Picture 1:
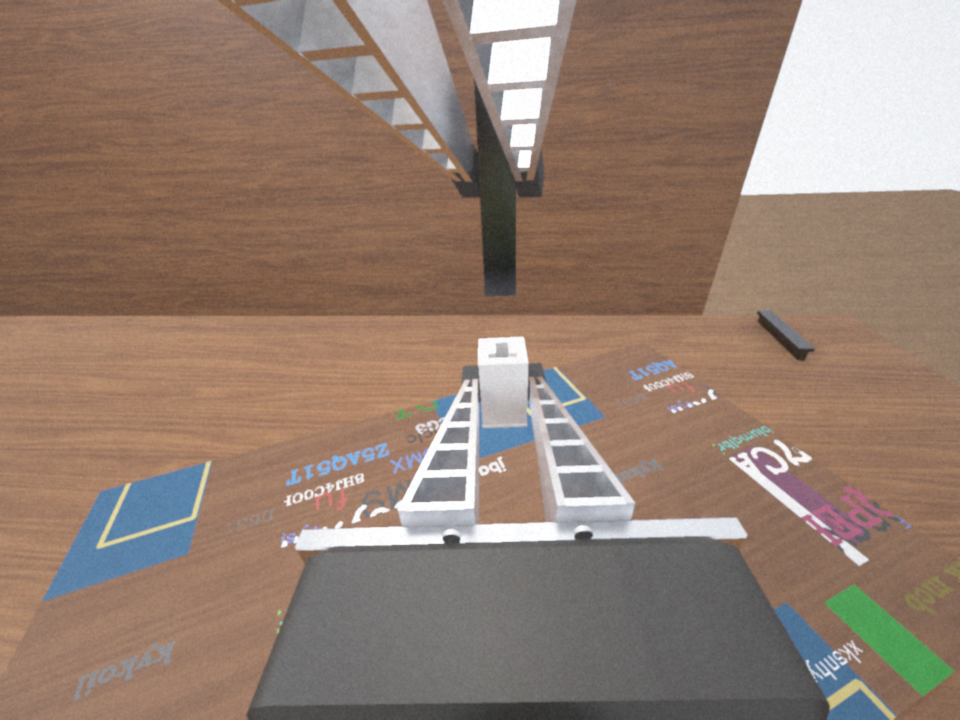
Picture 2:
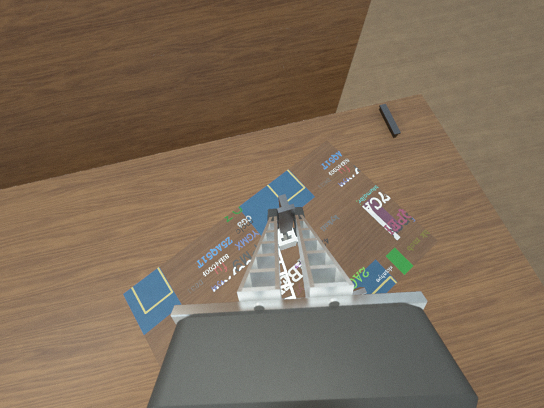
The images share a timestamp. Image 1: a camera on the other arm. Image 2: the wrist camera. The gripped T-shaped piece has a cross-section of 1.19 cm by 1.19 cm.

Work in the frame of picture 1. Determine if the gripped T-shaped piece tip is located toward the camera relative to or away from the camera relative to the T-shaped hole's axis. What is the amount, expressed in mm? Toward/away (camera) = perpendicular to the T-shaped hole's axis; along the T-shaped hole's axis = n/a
away, 2.8 mm
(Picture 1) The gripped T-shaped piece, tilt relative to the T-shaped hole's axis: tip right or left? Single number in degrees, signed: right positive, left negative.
0
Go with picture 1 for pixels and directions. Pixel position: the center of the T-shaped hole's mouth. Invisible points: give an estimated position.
[502, 349]
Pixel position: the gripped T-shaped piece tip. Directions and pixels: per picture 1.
[500, 289]
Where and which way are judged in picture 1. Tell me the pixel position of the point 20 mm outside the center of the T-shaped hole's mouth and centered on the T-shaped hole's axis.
[501, 307]
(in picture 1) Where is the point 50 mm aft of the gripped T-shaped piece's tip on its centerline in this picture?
[496, 144]
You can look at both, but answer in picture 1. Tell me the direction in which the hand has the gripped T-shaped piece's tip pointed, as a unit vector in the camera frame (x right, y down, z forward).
[0.05, 0.83, 0.56]
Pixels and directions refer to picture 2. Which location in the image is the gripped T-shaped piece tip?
[284, 226]
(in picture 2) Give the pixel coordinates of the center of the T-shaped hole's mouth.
[285, 234]
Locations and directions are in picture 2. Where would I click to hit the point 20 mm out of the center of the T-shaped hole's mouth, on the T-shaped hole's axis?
[285, 230]
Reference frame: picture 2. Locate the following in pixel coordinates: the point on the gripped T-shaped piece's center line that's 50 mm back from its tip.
[284, 210]
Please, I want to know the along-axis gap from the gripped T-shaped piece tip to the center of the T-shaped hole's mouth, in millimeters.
26.4 mm
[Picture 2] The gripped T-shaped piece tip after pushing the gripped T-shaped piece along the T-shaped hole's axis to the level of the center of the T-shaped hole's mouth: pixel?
[284, 232]
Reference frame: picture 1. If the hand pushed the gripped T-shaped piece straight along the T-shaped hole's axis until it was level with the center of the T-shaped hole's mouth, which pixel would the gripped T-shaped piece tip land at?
[501, 346]
